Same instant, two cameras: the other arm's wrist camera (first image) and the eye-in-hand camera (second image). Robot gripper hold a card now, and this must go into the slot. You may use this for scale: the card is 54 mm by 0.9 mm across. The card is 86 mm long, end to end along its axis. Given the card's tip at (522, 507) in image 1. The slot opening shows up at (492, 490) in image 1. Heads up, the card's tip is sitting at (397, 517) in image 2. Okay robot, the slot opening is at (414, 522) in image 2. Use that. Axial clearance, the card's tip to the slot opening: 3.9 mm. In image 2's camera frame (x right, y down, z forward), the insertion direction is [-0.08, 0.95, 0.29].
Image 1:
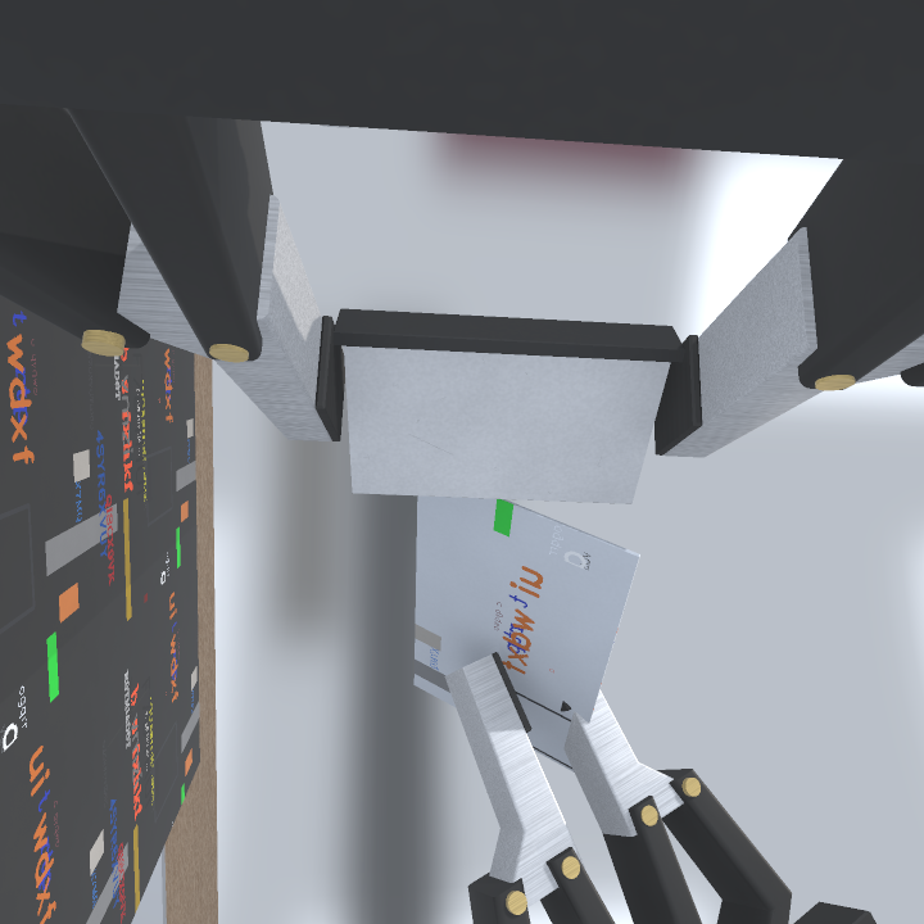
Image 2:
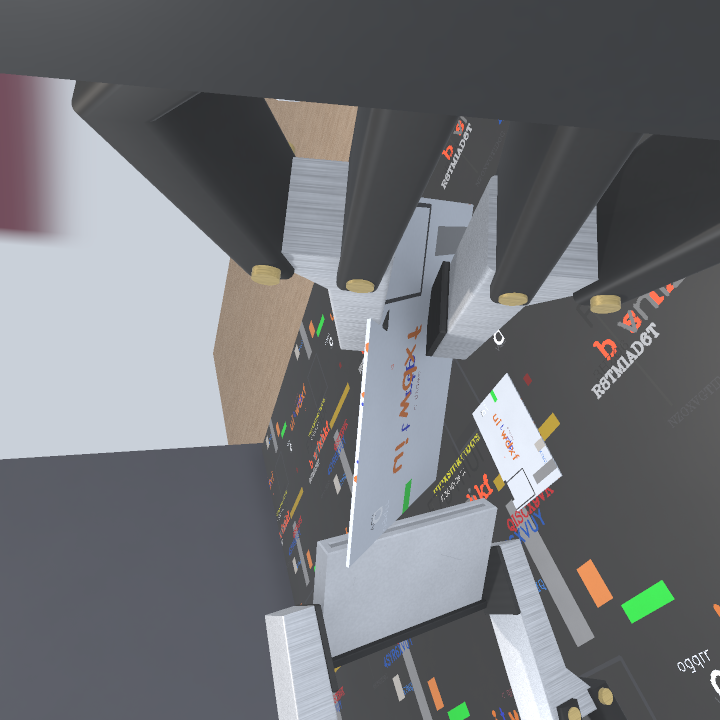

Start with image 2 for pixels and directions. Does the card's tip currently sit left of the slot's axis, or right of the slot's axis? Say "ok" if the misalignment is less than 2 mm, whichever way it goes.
Left
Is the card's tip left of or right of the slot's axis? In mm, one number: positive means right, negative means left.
-5.0
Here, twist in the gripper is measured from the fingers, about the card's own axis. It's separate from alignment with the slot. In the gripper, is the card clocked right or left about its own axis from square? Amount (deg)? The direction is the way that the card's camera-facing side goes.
30° left
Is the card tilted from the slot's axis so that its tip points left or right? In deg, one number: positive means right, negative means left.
0
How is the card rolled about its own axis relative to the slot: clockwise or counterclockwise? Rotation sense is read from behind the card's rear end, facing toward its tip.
Counterclockwise
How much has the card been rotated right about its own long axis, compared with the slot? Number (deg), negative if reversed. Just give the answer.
30
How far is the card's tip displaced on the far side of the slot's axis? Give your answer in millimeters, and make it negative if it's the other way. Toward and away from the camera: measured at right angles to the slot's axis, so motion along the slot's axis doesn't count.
-4.7
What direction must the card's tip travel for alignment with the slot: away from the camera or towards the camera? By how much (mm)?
4.7 mm away
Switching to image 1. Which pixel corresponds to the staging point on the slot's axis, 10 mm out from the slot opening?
(489, 524)
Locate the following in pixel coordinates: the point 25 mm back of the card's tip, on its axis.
(511, 585)
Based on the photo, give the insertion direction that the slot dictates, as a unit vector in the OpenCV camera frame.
[0.06, -0.78, -0.62]
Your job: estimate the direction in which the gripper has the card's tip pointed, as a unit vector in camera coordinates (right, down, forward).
[0.06, -0.79, -0.62]
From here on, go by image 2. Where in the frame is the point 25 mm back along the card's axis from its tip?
(406, 436)
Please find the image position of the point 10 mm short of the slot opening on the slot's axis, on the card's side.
(418, 492)
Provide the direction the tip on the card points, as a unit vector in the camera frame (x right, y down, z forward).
[-0.08, 0.95, 0.29]
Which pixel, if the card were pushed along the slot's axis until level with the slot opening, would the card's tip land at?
(396, 529)
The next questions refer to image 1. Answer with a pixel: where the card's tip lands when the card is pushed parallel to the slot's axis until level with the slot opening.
(524, 493)
